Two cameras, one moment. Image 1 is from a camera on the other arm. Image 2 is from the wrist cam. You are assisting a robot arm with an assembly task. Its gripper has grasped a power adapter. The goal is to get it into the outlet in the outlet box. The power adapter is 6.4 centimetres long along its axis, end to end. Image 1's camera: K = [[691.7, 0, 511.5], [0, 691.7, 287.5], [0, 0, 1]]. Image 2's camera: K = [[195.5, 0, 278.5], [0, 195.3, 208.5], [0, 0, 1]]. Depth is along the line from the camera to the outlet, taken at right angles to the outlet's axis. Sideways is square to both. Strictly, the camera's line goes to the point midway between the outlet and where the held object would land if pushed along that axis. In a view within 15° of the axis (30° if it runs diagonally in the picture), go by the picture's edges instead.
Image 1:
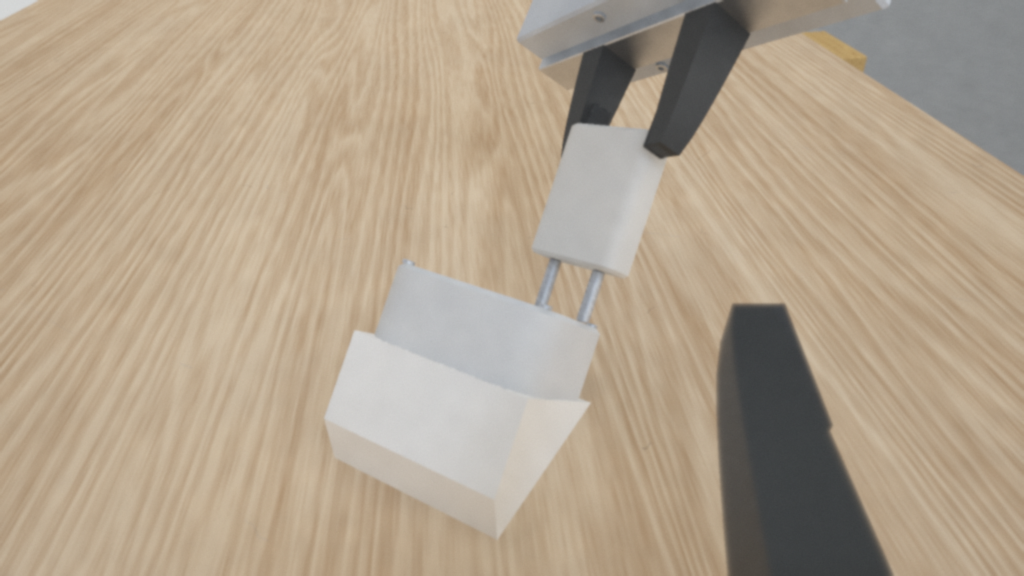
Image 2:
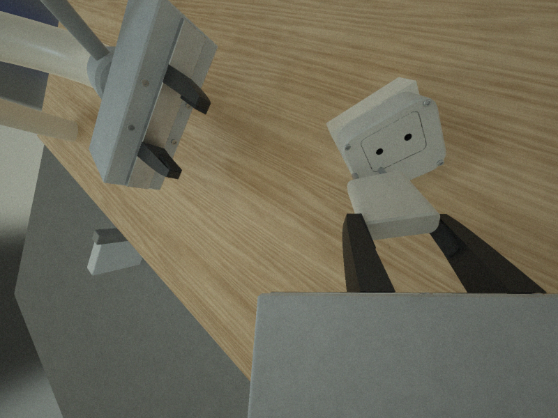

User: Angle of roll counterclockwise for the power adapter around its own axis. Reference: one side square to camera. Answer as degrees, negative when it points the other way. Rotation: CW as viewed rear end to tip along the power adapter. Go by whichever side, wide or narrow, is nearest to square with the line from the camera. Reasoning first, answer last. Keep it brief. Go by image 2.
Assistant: Across its tip, its midline runs from x=351, y=175 to x=383, y=168
Square to the camera, that would run from x=353, y=179 to x=382, y=164
So it's rolled about 21° clockwise
Answer: -21
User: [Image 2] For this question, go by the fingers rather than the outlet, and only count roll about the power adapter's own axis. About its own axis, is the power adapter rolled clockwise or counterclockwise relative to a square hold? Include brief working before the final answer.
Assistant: Across its tip, its midline runs from x=351, y=175 to x=383, y=168
Square in the fingers, that would run from x=351, y=171 to x=382, y=172
So it's rolled about 17° counterclockwise
Answer: counterclockwise
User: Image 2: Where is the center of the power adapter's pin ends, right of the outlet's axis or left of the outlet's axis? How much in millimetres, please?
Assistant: 24.3 mm left
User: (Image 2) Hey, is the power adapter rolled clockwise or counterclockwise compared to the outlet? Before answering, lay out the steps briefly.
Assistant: Across its tip, its midline runs from x=351, y=175 to x=383, y=168
Matched to the outlet, that would run from x=352, y=179 to x=382, y=164
So it's rolled about 17° clockwise
Answer: clockwise
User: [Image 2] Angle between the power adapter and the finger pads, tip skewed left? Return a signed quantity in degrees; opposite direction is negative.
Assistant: -5
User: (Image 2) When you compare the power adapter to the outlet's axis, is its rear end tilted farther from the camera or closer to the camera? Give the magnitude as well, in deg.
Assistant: 2 degrees closer
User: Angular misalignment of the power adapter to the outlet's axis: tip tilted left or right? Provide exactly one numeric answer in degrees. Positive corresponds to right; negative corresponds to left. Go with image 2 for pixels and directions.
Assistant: 0
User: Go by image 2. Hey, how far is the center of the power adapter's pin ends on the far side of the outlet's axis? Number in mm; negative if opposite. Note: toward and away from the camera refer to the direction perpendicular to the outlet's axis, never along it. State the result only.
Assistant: 6.1
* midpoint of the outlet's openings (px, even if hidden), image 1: x=489, y=292
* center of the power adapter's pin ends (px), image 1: x=560, y=314
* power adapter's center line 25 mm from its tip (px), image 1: x=583, y=244
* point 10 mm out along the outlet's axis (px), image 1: x=499, y=263
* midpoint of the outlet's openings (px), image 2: x=393, y=144
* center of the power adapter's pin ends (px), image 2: x=367, y=172
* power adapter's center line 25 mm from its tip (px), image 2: x=376, y=188
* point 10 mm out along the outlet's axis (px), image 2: x=399, y=150
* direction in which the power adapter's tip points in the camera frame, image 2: [0.10, -0.60, 0.79]
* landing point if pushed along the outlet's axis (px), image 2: x=367, y=172
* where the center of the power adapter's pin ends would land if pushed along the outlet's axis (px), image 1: x=560, y=316
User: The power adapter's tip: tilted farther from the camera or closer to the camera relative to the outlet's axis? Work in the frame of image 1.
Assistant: farther
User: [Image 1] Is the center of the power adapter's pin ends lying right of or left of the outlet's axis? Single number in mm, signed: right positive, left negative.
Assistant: 25.0
